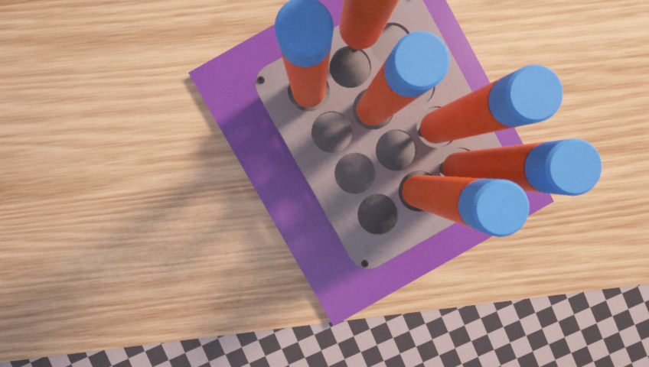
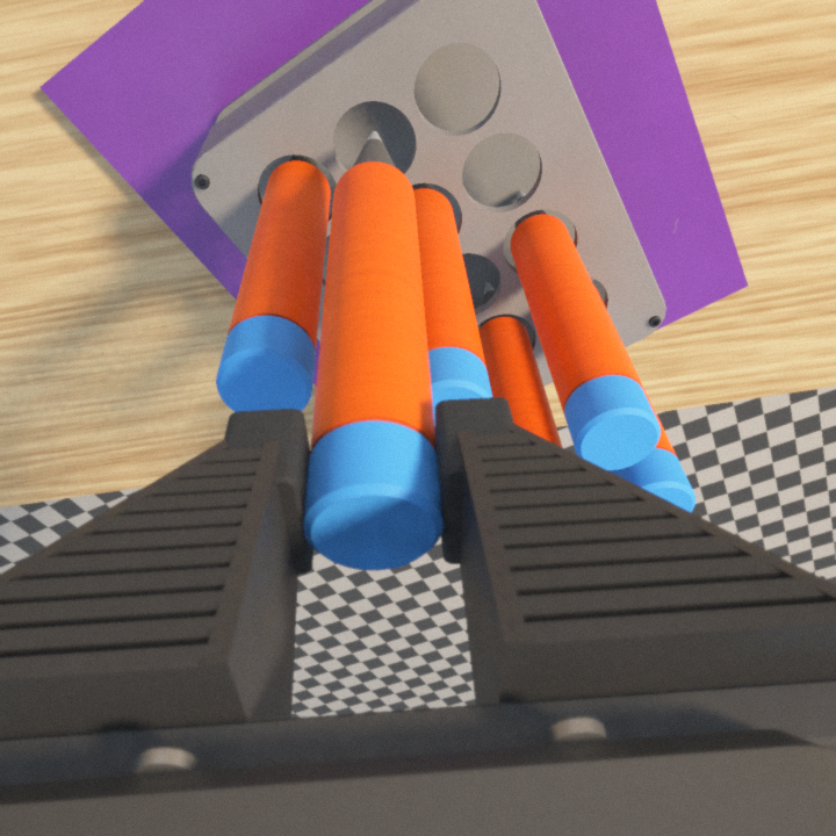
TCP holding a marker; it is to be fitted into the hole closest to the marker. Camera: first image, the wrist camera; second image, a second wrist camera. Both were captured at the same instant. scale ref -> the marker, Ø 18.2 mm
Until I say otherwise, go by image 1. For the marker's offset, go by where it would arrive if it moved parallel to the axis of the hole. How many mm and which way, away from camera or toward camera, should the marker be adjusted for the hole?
6 mm toward the camera.
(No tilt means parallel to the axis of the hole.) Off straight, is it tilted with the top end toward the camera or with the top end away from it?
Top toward
